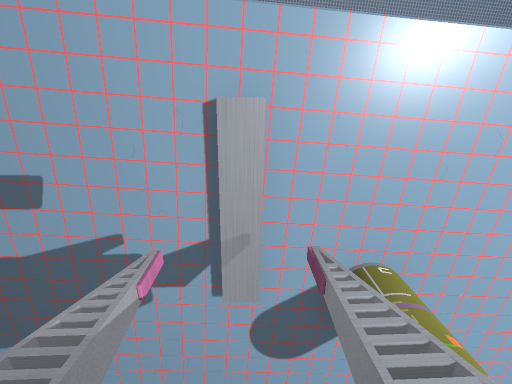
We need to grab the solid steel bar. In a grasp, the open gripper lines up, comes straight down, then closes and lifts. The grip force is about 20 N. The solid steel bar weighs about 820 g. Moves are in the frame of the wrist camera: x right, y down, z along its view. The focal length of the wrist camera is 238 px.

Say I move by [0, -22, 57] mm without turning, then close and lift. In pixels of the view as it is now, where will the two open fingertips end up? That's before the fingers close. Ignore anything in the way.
[188, 213] and [292, 211]

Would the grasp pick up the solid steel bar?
Yes.

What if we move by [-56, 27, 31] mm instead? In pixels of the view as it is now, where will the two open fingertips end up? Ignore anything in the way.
[105, 281] and [226, 277]

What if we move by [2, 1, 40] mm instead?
[184, 244] and [299, 241]
